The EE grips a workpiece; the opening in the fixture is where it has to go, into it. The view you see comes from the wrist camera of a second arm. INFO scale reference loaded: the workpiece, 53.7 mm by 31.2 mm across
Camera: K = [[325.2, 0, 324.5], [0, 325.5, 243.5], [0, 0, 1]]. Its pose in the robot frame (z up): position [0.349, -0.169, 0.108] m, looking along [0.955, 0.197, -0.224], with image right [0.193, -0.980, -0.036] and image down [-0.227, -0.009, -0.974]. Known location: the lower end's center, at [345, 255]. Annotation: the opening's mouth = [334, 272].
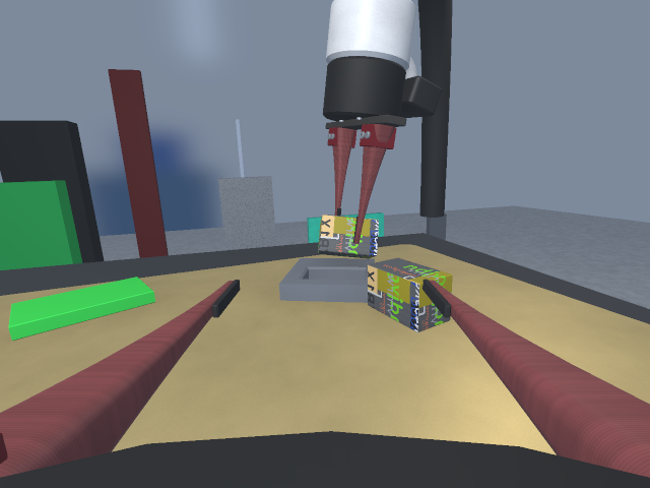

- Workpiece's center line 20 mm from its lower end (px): [347, 234]
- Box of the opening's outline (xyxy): [301, 267, 364, 279]
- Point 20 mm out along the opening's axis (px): [333, 251]
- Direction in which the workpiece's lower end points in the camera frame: [-0.08, 0.99, -0.13]
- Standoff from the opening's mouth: 10.3 mm
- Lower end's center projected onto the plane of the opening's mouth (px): [346, 265]
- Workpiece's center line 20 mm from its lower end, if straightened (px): [345, 234]
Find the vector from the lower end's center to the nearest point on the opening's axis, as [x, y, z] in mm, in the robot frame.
[-24.2, 7.7, 0.0]
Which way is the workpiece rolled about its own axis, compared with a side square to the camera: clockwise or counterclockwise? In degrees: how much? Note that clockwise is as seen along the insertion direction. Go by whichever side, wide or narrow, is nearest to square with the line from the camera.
7.7 degrees counterclockwise
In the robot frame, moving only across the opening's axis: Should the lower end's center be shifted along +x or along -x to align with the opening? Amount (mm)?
Hard to tell from this view: somewhere between 31.0 mm -x and 20.0 mm -x. I'd look again from closer, or from another side.
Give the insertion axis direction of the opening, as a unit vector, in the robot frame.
[0.00, 0.00, -1.00]
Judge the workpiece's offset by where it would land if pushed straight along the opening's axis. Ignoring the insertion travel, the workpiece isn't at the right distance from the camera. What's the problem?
It's too far from the camera.
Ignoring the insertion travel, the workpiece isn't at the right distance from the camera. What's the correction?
Bring it closer to the camera.
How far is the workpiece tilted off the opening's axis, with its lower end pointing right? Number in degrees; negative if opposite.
-5.9
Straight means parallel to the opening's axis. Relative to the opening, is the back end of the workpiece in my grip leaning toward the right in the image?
Yes
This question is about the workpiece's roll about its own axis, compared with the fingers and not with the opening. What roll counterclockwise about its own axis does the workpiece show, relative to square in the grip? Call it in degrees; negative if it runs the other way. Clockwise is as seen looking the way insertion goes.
-22.4
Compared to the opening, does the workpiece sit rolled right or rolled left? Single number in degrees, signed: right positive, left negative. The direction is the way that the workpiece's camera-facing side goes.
12.6
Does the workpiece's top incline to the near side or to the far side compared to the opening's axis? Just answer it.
Far side
